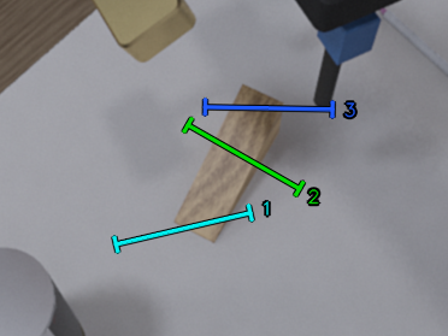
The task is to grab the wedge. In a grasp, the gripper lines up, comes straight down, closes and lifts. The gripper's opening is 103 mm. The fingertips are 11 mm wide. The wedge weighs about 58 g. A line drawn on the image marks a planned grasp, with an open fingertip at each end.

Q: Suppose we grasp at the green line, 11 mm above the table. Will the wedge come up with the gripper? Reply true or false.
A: true
